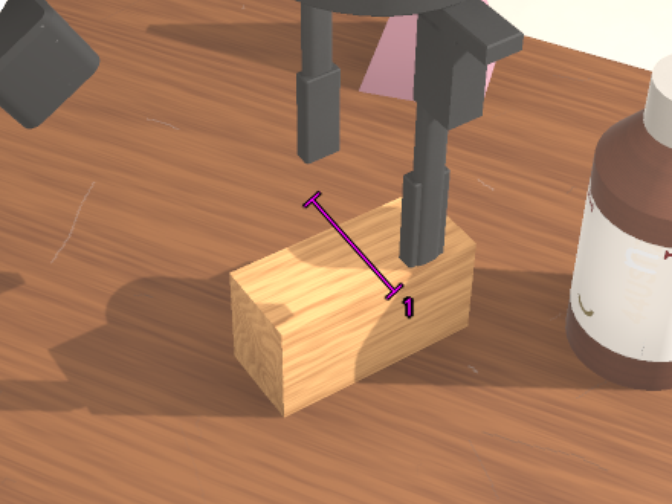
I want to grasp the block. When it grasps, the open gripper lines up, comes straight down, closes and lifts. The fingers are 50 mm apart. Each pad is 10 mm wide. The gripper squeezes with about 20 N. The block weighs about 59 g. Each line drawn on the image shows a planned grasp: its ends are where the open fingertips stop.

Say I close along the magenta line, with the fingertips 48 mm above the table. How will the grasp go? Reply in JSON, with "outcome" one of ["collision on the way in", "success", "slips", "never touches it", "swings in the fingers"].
{"outcome": "never touches it"}
